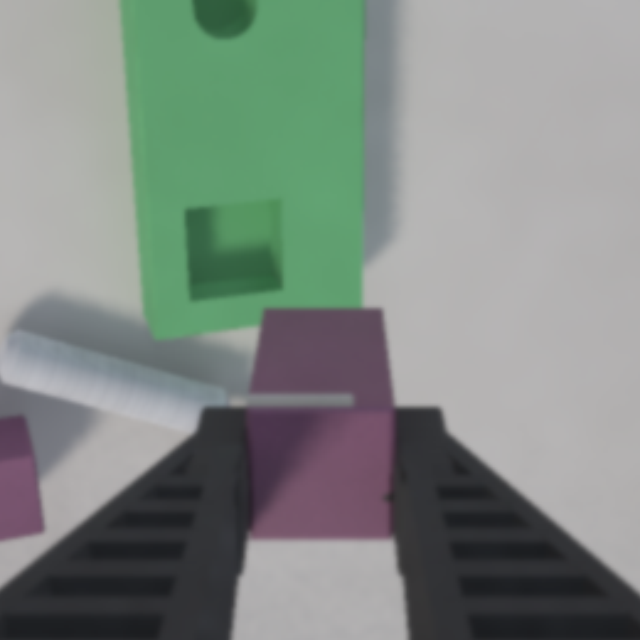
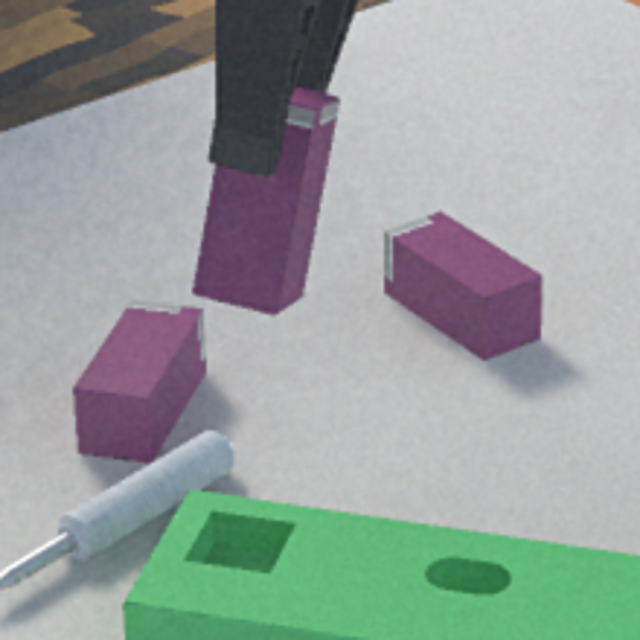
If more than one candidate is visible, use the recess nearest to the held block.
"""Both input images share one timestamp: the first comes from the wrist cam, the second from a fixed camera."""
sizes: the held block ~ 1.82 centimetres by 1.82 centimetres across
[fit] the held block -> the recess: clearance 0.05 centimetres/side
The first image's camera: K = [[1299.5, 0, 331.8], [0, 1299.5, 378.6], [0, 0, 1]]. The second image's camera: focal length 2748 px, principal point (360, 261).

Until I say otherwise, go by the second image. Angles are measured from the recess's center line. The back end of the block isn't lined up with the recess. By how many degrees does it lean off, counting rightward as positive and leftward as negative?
+12°

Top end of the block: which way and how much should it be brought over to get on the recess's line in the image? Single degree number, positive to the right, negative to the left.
-12°

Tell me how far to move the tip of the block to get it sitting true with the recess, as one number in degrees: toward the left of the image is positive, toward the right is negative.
-12°

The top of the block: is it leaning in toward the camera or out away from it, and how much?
Out away from the camera, 15 degrees

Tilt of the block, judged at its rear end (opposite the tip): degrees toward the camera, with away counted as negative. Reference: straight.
-15°

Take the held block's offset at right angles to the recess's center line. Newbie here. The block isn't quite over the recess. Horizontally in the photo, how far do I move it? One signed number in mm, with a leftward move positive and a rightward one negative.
+3.5 mm

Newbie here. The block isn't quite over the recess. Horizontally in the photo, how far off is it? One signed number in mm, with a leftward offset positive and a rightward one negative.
-3.5 mm

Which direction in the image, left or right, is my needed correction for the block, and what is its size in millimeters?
Left, 3.5 mm
